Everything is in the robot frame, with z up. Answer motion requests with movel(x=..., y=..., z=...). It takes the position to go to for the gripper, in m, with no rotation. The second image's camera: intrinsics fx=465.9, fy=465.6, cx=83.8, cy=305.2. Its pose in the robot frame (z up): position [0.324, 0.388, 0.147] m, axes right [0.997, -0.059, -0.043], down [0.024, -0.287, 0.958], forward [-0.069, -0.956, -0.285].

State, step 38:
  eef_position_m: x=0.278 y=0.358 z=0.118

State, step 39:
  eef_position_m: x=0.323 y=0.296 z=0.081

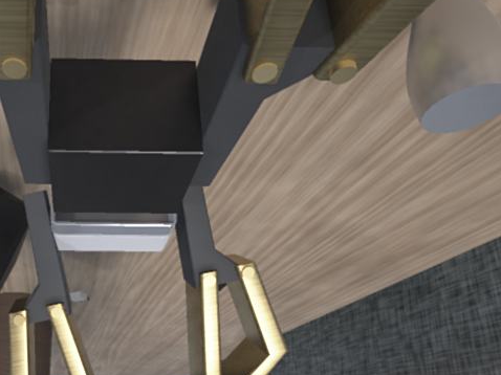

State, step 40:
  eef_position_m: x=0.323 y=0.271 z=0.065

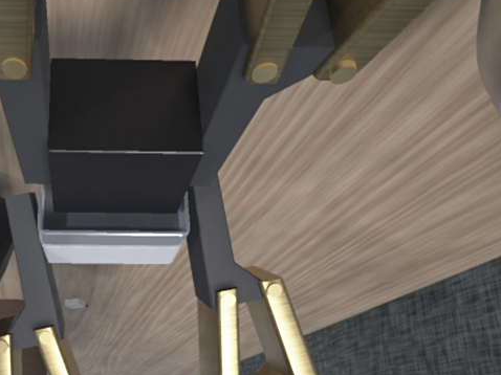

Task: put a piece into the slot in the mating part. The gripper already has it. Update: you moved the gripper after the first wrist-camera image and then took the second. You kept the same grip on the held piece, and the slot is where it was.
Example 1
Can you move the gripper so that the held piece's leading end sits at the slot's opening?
movel(x=0.323, y=0.271, z=0.068)
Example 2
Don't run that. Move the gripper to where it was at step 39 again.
movel(x=0.323, y=0.296, z=0.081)
